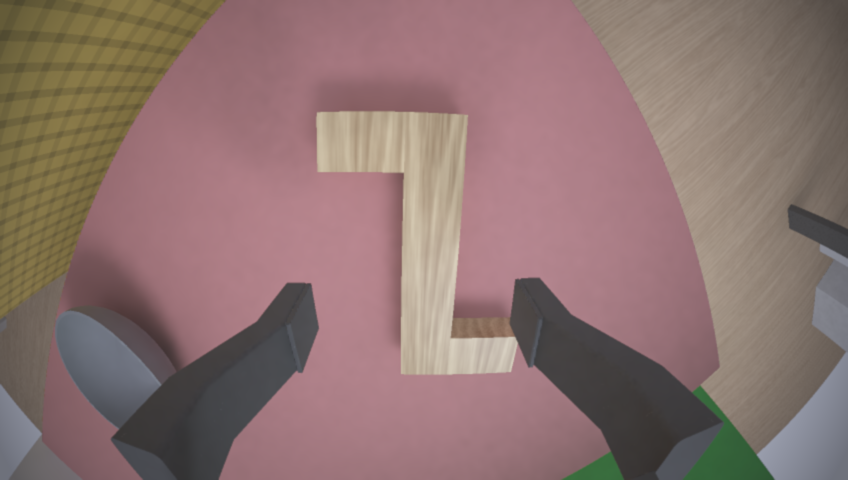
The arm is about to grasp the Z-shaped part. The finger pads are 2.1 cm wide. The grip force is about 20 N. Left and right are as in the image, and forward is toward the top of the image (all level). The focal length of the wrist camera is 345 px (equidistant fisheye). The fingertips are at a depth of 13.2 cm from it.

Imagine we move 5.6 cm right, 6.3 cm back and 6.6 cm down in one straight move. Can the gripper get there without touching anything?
No.

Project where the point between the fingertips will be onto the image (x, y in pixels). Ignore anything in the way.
[499, 332]

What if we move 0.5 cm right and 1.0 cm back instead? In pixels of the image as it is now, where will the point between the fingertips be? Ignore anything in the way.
[427, 326]

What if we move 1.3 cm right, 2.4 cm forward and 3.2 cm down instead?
[441, 220]

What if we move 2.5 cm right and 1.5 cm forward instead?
[480, 269]

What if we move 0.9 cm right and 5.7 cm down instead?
[429, 250]

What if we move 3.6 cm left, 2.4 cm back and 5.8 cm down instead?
[350, 289]

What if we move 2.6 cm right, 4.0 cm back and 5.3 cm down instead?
[458, 315]

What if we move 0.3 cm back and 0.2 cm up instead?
[413, 315]

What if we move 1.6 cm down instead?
[413, 286]
